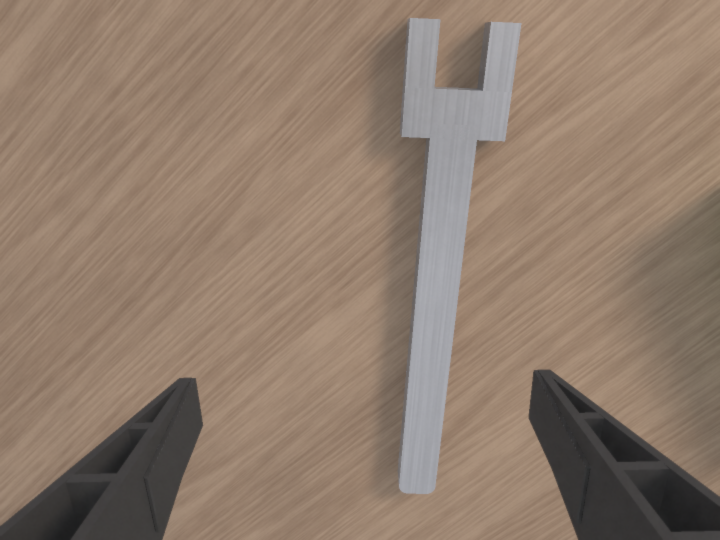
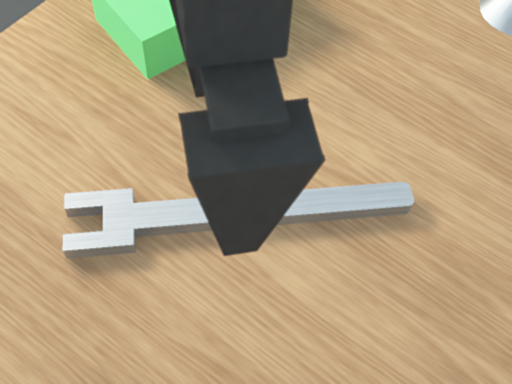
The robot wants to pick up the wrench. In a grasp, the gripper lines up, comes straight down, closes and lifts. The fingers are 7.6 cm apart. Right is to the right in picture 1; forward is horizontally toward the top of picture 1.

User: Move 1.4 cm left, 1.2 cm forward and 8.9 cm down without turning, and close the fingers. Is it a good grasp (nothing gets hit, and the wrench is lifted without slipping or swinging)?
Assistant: No

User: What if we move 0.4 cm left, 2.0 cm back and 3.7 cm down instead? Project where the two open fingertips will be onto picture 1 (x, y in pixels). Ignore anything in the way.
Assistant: (223, 384) and (473, 378)

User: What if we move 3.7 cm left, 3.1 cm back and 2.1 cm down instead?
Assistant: (99, 450) and (365, 444)

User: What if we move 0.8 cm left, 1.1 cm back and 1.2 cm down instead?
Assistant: (185, 410) and (481, 403)

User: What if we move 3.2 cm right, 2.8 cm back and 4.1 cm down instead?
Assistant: (345, 398) and (585, 393)

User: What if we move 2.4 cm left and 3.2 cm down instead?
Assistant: (145, 334) and (413, 328)

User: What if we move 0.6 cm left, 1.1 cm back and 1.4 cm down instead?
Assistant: (194, 404) and (485, 398)

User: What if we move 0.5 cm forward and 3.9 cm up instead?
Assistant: (134, 515) and (602, 505)
